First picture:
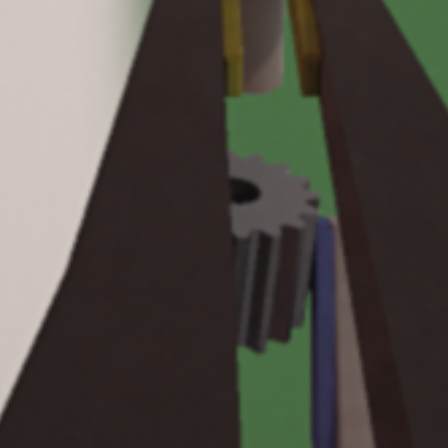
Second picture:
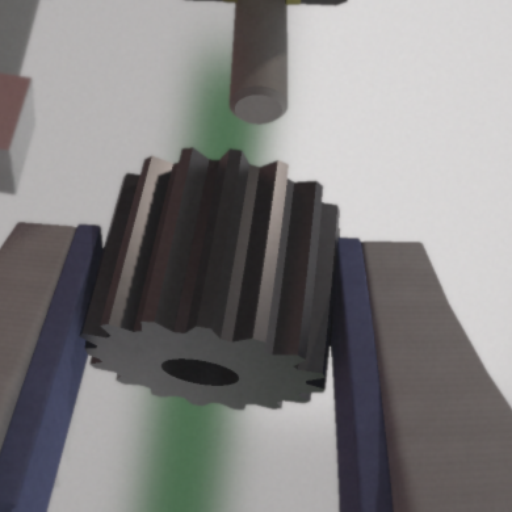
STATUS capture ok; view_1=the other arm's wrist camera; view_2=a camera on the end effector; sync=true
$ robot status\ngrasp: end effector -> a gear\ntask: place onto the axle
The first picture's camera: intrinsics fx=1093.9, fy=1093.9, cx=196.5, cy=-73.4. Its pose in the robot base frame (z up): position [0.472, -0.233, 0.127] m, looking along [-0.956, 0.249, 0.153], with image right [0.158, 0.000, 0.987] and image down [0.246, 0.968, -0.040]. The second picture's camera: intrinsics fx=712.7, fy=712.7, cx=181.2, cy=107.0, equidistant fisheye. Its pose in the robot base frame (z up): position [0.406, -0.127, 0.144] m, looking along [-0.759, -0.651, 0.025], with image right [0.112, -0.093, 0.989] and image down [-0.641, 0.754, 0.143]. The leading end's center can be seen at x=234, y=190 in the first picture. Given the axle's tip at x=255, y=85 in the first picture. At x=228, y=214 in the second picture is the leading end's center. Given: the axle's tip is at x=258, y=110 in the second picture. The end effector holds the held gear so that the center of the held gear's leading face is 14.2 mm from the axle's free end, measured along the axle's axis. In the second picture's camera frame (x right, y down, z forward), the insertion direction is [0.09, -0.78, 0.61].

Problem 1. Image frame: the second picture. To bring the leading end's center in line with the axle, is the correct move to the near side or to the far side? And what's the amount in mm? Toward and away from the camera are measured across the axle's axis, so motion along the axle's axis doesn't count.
far side, 1.2 mm
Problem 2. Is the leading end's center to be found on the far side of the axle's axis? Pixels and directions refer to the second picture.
no
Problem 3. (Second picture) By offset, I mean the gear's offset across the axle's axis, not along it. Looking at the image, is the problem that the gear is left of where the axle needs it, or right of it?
It's left of it.
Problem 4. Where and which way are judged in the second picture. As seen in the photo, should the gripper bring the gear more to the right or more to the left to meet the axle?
It should bring it more to the right.
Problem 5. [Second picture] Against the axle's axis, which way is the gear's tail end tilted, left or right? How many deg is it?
left, 5.3°
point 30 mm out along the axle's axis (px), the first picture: x=252, y=290
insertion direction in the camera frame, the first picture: [0.00, -0.96, -0.29]
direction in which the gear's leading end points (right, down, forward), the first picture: [0.09, -0.96, -0.27]
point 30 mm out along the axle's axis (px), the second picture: x=246, y=373
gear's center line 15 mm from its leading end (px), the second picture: x=203, y=356
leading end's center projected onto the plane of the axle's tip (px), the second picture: x=235, y=102
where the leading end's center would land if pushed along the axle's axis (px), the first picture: x=235, y=89
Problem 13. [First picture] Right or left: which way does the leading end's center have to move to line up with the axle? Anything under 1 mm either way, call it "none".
right
